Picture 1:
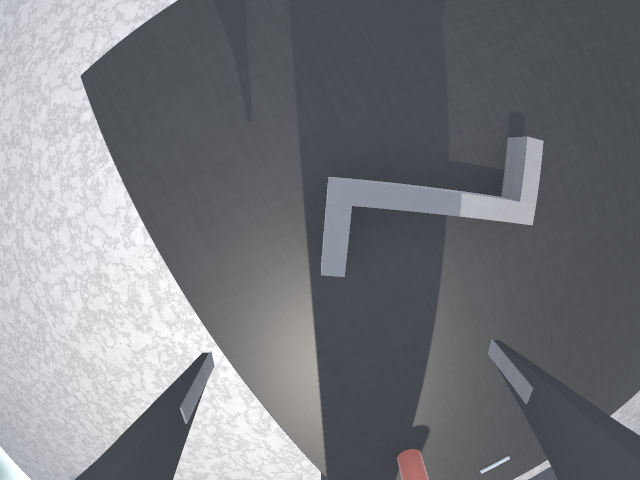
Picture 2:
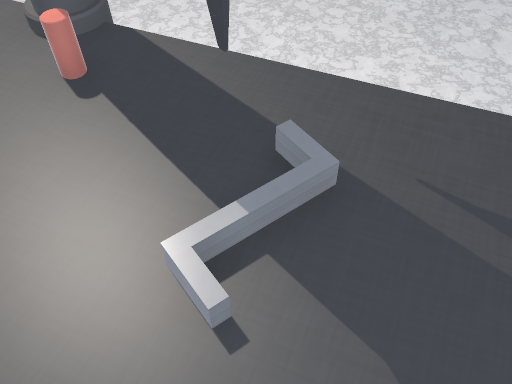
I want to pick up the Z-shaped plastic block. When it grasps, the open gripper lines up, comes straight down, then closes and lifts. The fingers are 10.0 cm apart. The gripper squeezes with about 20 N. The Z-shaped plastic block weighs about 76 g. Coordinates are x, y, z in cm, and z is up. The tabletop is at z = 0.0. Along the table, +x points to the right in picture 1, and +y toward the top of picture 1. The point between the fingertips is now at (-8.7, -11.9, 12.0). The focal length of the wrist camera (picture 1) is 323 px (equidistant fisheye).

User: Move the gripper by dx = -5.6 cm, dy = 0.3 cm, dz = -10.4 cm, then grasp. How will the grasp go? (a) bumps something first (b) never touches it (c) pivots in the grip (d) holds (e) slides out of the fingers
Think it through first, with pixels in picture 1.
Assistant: Open fingertips: (182, 260) and (330, 257)
Their height above the table: 1.6 cm
Way in: a finger hits the Z-shaped plastic block at (331, 257).
Answer: a
